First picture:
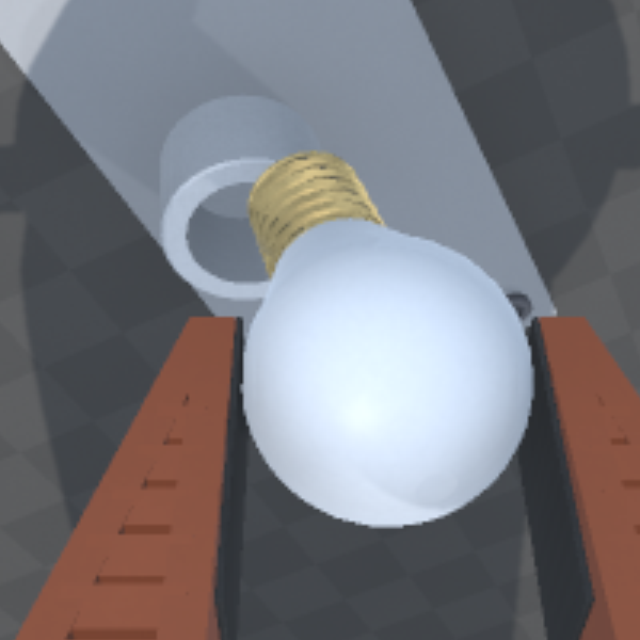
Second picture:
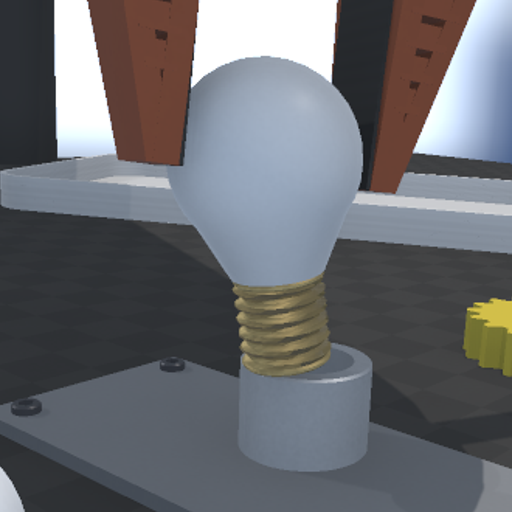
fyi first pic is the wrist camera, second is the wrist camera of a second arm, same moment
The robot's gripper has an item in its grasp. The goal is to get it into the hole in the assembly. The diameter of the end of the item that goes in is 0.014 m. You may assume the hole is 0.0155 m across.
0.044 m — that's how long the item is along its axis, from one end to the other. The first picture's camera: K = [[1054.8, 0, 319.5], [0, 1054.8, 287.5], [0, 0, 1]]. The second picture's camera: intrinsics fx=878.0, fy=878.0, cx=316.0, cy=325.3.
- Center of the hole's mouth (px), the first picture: (249, 234)
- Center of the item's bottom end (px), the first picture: (302, 198)
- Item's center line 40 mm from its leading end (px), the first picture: (418, 450)
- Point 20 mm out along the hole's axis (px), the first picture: (263, 346)
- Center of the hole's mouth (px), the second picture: (306, 358)
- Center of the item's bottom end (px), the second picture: (287, 360)
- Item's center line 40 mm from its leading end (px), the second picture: (257, 90)
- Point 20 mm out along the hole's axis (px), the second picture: (312, 236)
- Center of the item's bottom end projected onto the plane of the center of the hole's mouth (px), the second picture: (286, 374)
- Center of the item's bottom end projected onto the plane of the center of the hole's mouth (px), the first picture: (300, 187)
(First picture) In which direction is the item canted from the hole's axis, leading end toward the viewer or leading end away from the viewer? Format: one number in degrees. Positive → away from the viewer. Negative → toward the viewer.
-1
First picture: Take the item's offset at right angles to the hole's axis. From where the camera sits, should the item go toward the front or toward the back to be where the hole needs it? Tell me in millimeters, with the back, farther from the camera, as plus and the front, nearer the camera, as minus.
+6 mm
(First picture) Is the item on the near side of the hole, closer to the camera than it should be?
Yes
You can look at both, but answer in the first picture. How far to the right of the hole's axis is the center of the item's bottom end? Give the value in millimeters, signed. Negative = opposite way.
+7
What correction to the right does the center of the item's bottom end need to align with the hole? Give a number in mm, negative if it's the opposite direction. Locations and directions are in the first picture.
-7
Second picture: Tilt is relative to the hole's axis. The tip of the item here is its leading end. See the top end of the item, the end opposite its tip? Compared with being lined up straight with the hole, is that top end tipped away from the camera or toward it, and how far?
Toward the camera, 3 degrees.
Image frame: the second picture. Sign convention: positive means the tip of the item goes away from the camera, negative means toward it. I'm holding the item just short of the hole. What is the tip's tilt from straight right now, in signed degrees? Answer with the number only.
3
